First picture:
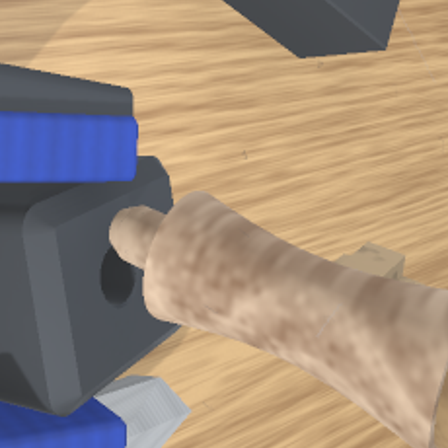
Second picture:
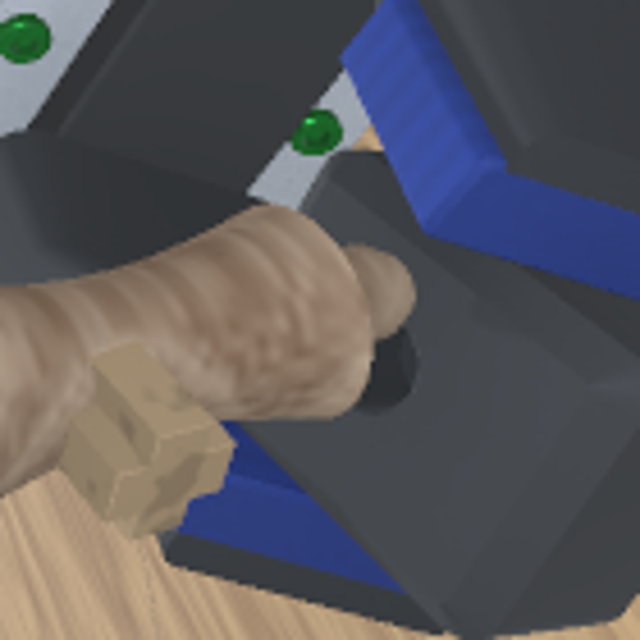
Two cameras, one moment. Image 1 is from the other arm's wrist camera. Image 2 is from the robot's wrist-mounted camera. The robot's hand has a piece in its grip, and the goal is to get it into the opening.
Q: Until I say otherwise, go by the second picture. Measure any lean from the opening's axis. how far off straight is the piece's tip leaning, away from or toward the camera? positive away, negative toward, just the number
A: -13°
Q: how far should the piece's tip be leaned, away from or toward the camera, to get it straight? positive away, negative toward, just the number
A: +13°
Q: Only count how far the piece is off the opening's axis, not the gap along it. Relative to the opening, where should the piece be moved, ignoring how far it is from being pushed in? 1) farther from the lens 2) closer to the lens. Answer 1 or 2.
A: 1
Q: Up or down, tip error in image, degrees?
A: Up 12°
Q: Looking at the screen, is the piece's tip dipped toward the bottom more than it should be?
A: No
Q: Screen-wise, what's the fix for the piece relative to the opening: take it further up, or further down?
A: Take it further down on the screen.
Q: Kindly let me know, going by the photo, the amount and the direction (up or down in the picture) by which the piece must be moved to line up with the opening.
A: Down, 5 mm
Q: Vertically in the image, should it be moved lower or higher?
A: Lower
